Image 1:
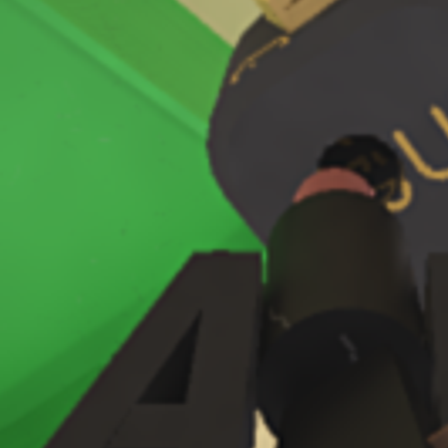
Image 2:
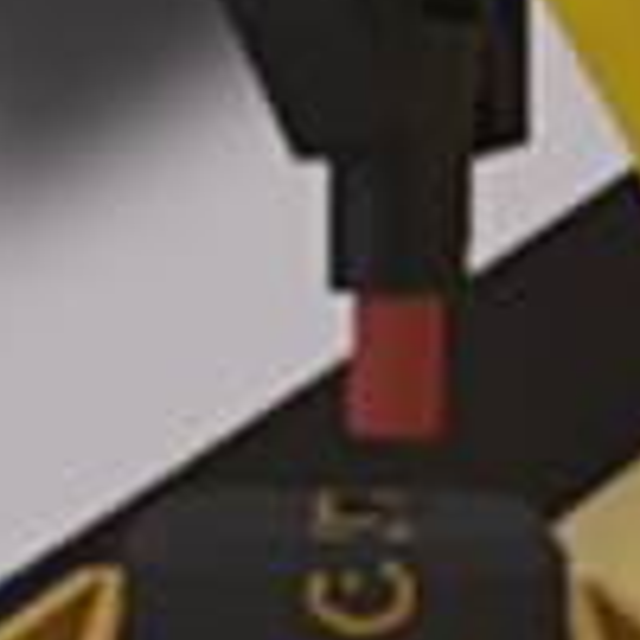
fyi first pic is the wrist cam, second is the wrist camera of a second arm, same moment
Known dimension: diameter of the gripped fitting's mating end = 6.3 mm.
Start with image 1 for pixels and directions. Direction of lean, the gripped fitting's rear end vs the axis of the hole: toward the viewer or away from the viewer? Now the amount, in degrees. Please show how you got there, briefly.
If it were straight, the gripped fitting would be seen about 24° from end-on
It's seen about 22° from end-on
Its rear end leans 24 - 22 = 2° toward the viewer, so its tip points away from the viewer
Answer: 2 deg toward
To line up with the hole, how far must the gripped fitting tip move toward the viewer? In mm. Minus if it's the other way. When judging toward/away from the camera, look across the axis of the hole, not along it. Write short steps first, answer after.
Image 1: tip at [334, 205], hole at [359, 176]
Image 2: tip at [394, 430], hole at [381, 506]
Let g be the gap along the axis, d the offset away from image 1's camera, and s the offset to the right in image 1
s ≈ -1.9 mm
In image 1 it looks 2.3 mm out along the axis: 0.38 g + 0.93 d + 0.02 s = 2.3
In image 2 it looks 5.3 mm out along the axis: 0.99 g + 0.08 d - 0.11 s = 5.3
Solving: g = 5.1 mm, d = 0.4 mm
Answer: 0.4
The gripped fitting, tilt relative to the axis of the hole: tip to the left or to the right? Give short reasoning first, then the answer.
Tip at [334, 205]
30 mm back along its center line: [347, 408]
If it were straight, that would be at [325, 426]
The difference has a component of 21.3 px to the right
At about 18.4 px/mm, that's 21.3 / 18.4 = 1.2 mm
Its rear end leans asin(1.2 / 30) = 2° that way, so its tip points to the left
Answer: Left
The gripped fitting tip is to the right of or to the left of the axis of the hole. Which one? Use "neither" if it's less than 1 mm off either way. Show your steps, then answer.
Tip at [334, 205], hole at [359, 176]
Gap along the axis ≈ 5.1 mm
Pushed straight in, it lands at [335, 180]
Its miss has a component of 23.5 px to the left
Scale that way ≈ 12.19 px/mm
Offset = 23.5 / 12.19 = 1.9 mm
Answer: Left
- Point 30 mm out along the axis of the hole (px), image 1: [360, 370]
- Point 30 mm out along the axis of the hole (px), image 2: [387, 67]
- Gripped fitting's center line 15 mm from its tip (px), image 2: [399, 213]
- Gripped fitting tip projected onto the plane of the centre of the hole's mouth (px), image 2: [392, 503]
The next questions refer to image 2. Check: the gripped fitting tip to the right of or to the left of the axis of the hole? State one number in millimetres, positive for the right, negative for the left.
0.8
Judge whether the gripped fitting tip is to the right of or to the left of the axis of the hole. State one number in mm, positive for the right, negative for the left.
0.8
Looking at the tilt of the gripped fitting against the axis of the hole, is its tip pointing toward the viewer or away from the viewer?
Away
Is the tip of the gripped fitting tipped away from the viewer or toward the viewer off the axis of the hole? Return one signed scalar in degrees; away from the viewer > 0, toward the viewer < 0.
3
